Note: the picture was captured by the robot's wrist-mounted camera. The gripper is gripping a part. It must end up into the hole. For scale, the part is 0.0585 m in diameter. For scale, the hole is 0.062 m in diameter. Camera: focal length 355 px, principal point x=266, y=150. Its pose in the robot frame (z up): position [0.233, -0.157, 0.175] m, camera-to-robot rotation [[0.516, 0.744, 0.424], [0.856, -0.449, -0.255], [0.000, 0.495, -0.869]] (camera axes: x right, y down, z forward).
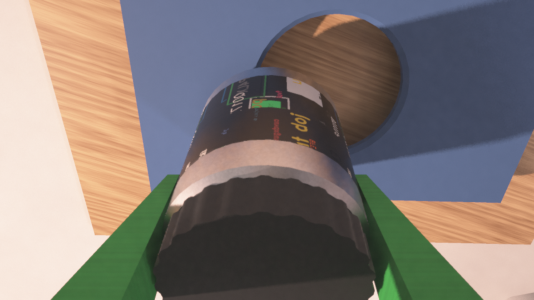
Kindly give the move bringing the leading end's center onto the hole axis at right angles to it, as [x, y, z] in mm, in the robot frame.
[0.2, 29.2, 0.0]
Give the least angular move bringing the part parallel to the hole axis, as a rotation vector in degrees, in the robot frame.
[-4, -4, 0]
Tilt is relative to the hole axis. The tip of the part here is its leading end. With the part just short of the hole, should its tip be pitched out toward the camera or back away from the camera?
Back away from the camera
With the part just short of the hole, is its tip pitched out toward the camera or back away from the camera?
Out toward the camera
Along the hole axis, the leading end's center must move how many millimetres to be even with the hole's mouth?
5.4 mm
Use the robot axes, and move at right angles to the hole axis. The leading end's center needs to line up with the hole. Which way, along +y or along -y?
+y
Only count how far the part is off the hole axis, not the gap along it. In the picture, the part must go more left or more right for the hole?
More right
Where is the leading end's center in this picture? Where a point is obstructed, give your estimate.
x=270, y=129
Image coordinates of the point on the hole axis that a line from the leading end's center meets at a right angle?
x=331, y=97
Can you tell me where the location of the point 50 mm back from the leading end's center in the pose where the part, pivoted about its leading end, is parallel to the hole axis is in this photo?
x=271, y=202
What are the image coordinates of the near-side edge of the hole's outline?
x=318, y=17
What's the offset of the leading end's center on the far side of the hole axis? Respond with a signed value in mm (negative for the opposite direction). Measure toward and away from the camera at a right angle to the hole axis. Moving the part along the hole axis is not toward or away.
8.9
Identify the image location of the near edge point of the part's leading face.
x=254, y=71
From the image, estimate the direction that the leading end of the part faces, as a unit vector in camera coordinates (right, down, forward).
[0.03, -0.58, 0.82]
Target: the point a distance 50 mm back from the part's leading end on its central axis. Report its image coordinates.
x=266, y=214
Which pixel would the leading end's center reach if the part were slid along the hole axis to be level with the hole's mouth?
x=270, y=124
